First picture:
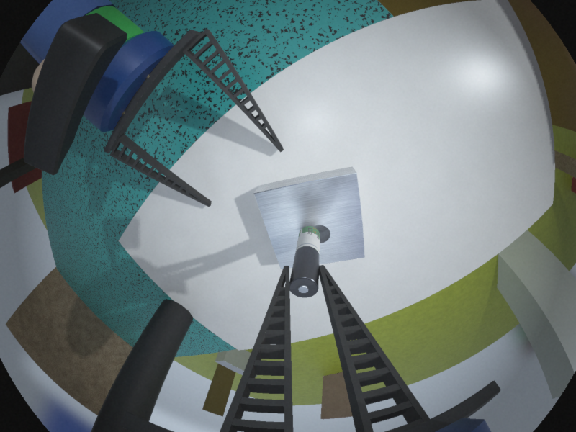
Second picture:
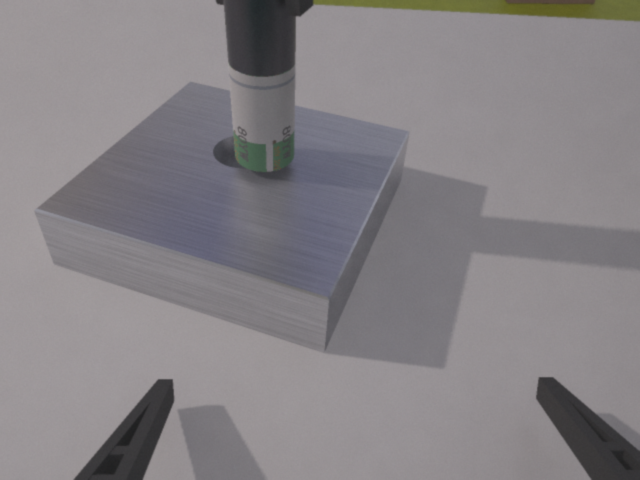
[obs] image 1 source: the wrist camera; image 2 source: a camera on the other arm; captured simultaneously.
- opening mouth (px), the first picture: (319, 234)
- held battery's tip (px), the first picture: (309, 235)
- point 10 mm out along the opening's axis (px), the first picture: (319, 240)
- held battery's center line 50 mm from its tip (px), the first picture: (305, 272)
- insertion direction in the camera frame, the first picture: [0.11, -0.46, 0.88]
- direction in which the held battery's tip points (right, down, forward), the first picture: [0.13, -0.43, 0.89]
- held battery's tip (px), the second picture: (264, 154)
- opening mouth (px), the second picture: (243, 150)
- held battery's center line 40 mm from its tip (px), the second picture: (260, 29)
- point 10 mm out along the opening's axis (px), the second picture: (242, 123)
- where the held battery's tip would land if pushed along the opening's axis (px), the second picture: (265, 161)
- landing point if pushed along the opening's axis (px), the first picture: (309, 233)
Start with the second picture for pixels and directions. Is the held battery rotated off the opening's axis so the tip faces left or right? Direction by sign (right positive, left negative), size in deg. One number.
1
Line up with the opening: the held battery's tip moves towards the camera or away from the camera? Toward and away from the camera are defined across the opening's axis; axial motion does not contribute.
away
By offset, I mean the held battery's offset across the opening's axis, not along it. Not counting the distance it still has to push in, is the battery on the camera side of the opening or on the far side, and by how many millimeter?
On the camera side, 6.2 mm.
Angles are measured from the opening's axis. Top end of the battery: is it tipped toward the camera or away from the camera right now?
toward
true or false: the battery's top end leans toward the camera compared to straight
true
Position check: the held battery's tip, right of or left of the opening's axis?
right
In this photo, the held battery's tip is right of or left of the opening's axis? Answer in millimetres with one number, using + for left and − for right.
-6.6
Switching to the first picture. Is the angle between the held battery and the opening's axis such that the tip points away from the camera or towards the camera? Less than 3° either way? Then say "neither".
neither
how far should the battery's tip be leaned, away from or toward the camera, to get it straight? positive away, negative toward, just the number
-2°
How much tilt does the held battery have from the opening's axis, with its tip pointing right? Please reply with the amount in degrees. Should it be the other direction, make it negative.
1
